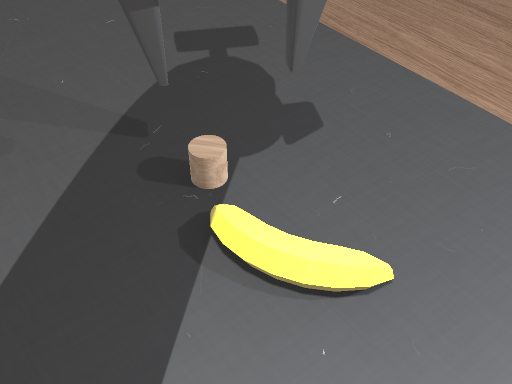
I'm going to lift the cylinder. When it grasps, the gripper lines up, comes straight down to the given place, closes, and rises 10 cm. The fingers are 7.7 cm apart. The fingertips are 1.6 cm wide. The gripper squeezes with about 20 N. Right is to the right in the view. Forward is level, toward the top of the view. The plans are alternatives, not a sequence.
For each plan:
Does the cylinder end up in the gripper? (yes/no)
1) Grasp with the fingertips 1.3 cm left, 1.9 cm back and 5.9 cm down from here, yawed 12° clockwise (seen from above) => yes
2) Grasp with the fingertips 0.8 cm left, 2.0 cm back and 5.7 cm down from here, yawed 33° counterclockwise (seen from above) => yes
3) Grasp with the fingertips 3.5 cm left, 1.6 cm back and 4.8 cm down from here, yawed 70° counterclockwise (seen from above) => no
